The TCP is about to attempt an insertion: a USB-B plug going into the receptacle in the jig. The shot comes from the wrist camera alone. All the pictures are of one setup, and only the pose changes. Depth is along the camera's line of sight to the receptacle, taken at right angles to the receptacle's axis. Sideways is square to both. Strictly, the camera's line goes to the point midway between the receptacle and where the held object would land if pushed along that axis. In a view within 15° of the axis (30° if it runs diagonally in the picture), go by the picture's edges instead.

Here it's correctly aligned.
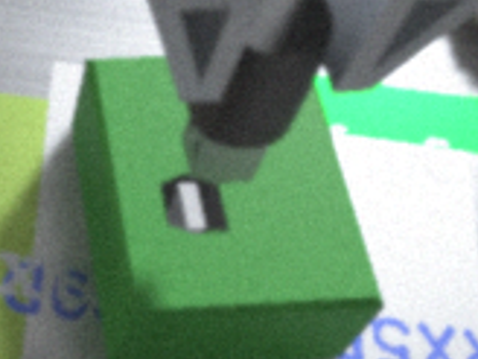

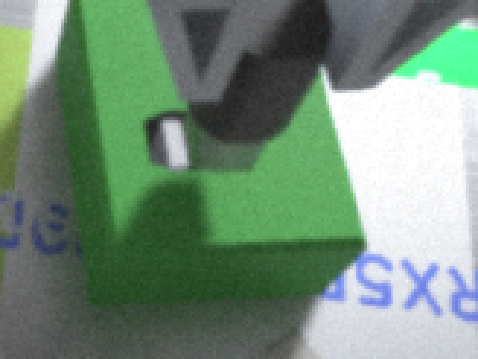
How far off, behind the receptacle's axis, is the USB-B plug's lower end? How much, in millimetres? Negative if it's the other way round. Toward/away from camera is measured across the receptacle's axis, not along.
-1.0
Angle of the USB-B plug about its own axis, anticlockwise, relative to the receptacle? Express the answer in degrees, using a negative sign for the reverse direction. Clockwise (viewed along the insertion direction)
0
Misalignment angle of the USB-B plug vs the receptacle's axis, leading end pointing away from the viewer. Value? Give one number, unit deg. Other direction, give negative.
0

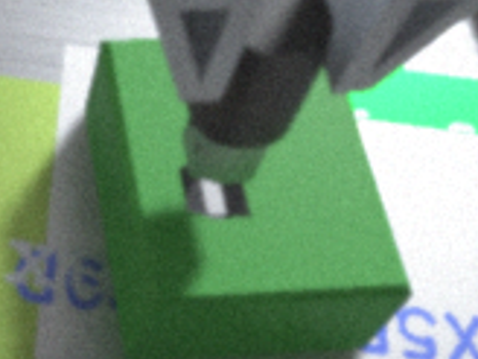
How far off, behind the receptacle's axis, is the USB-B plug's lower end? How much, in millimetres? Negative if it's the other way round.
0.2
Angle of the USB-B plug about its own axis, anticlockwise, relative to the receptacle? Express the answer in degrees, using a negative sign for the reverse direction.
0
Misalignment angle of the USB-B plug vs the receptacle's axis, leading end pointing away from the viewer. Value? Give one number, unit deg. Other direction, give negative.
0

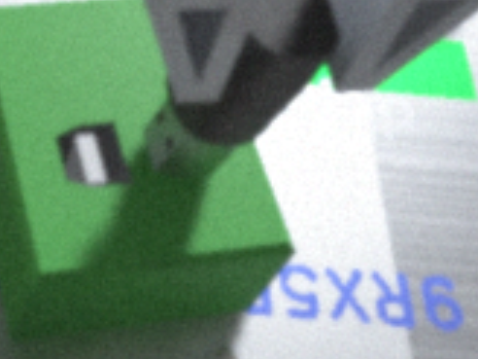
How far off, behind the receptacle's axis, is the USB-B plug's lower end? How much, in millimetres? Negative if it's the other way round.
5.3
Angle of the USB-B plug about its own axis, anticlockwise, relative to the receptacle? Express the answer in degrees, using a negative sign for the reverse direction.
1

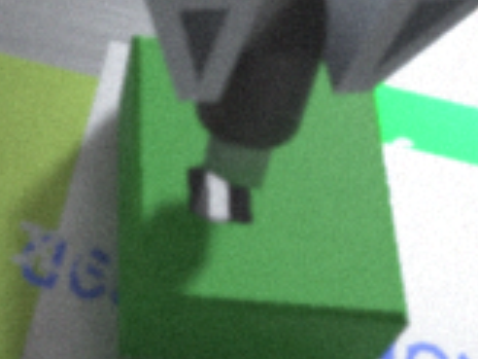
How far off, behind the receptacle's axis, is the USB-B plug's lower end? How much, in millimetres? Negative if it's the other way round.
1.7
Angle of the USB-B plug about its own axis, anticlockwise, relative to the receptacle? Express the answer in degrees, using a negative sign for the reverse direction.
-12

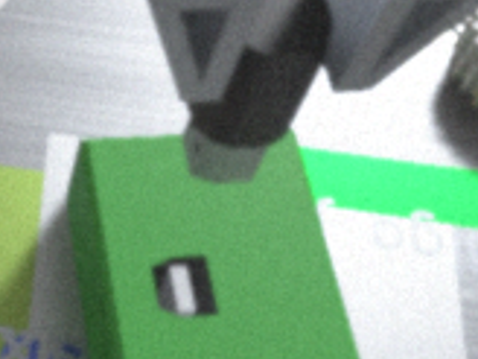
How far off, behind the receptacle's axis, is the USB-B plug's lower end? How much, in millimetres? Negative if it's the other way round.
6.3
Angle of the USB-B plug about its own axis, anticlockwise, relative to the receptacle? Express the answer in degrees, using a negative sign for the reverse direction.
0
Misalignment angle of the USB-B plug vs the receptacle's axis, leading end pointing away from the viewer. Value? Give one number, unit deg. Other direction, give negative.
0
